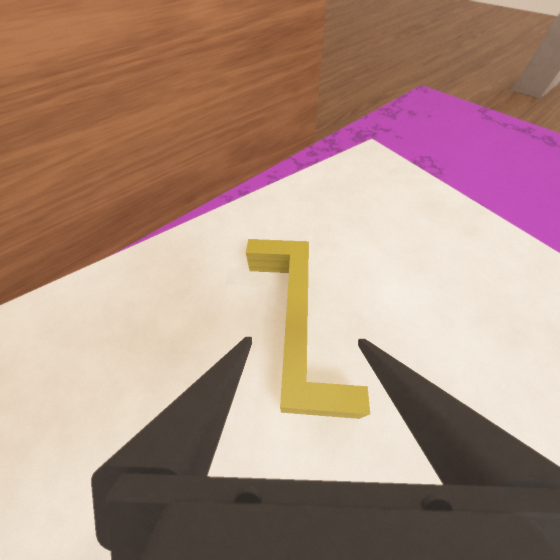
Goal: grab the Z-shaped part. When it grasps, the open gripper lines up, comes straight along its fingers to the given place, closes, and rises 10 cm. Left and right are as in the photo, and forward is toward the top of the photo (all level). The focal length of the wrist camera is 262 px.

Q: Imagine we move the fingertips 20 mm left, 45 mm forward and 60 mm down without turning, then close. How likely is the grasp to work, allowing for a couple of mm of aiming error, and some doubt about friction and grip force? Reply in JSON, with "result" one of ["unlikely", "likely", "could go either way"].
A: {"result": "could go either way"}
